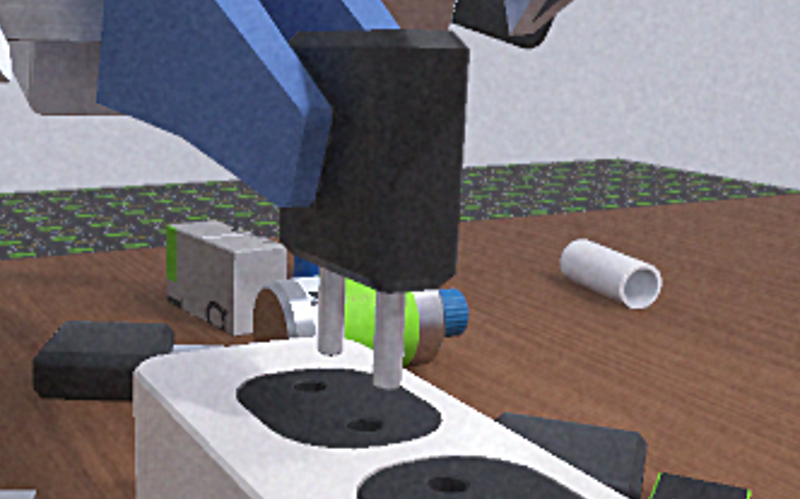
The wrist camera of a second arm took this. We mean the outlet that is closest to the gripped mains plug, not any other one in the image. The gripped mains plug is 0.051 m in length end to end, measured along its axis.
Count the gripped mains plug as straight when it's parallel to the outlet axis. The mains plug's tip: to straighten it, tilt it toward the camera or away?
Away, by 2°.
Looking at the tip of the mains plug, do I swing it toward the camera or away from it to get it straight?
Away
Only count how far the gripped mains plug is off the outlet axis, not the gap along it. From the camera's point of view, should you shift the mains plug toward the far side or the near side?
The far side
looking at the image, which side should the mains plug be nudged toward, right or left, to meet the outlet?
left
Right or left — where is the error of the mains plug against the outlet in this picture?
Right
